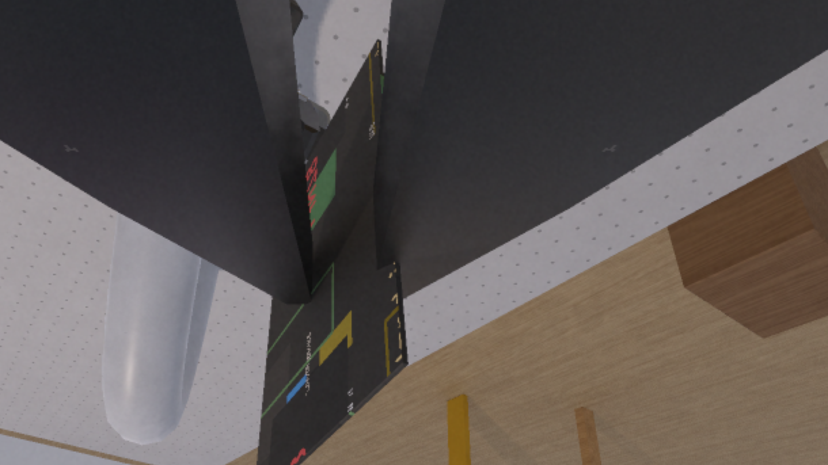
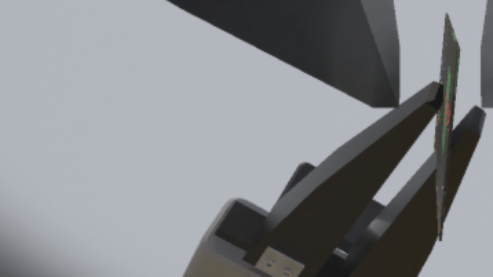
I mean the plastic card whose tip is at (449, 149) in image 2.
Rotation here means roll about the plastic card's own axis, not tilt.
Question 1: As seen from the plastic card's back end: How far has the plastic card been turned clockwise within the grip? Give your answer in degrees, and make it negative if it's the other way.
+28
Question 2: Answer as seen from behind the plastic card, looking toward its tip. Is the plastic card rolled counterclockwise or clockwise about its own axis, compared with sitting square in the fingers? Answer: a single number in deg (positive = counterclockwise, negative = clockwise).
-28
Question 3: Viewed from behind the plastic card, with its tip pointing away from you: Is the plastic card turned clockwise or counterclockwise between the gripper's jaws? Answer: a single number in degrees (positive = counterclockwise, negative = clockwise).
-28
